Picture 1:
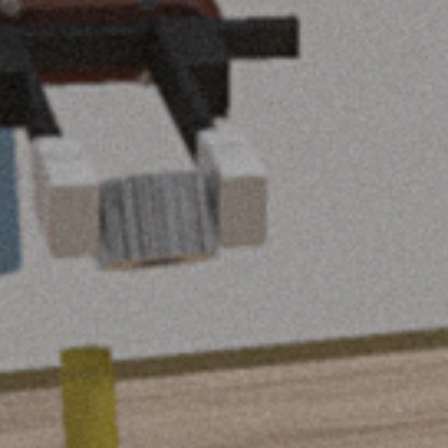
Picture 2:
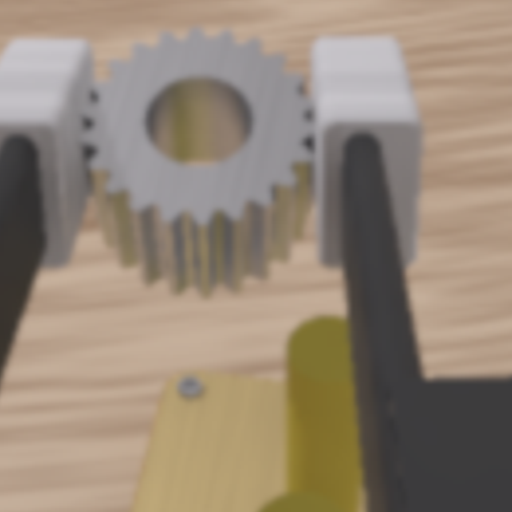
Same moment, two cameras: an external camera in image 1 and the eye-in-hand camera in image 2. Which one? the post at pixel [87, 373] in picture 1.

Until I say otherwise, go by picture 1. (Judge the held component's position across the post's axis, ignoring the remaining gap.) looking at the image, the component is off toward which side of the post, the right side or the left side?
the right side
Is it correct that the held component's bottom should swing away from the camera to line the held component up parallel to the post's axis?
yes
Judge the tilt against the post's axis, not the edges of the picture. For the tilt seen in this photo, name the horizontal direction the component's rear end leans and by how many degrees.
Left, 4.2°
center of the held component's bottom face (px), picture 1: (158,262)
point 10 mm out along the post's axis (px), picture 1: (85,330)
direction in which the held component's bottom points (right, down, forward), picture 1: [0.12, 0.99, 0.01]
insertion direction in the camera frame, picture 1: [0.02, 0.97, 0.26]
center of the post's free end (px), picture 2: (329,348)
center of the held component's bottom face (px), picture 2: (202,201)
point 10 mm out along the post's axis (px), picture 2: (331,300)
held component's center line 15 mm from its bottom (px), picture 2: (199,136)
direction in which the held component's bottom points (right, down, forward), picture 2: [-0.01, 0.57, 0.82]
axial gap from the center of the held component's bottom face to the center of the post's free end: 24.8 mm
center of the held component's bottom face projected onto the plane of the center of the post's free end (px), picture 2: (210,328)
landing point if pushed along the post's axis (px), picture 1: (163,371)
